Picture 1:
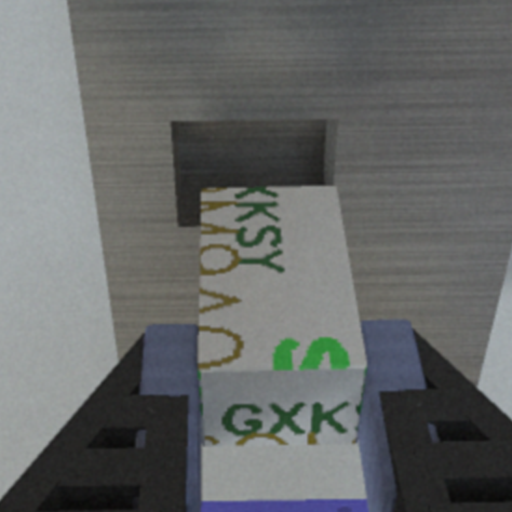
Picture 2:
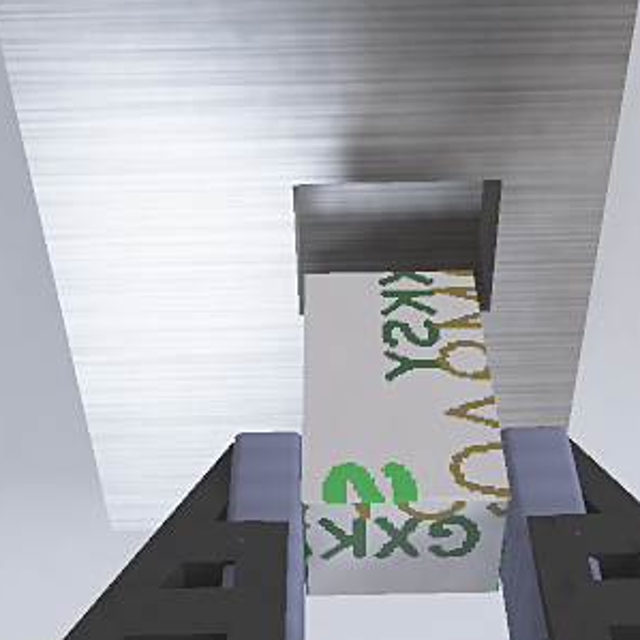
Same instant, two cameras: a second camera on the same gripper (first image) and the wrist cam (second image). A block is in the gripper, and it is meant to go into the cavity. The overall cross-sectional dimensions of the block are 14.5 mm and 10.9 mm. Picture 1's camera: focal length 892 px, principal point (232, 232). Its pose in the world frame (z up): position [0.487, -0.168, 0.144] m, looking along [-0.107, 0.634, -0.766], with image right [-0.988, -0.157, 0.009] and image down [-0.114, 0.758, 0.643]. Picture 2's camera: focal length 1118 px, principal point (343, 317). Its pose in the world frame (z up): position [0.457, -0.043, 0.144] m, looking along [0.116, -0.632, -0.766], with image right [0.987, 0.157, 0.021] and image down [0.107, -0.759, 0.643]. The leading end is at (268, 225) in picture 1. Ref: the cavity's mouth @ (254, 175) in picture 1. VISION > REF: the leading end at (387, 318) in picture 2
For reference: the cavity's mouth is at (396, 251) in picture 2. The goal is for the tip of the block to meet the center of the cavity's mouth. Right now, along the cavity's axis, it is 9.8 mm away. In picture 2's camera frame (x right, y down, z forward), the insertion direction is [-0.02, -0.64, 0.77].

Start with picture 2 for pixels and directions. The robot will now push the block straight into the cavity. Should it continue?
Yes. It's lined up and straight, so slide it straight in.

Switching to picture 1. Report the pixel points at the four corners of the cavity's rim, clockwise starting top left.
(170, 121), (338, 118), (330, 224), (177, 226)

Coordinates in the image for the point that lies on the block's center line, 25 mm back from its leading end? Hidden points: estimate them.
(280, 401)

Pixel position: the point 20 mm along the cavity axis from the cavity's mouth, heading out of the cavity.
(259, 290)

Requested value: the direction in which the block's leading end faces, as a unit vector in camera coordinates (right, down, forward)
[-0.01, -0.64, 0.77]

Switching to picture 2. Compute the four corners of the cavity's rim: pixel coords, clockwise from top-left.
(292, 184), (502, 179), (490, 311), (299, 316)

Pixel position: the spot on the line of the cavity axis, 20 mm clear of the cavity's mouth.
(409, 395)

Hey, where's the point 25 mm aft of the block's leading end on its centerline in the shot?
(403, 539)

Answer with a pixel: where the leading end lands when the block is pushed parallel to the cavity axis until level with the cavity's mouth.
(382, 253)

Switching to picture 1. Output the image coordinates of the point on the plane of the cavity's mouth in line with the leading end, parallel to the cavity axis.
(265, 173)

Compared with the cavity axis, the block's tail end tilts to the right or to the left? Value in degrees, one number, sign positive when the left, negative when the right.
0
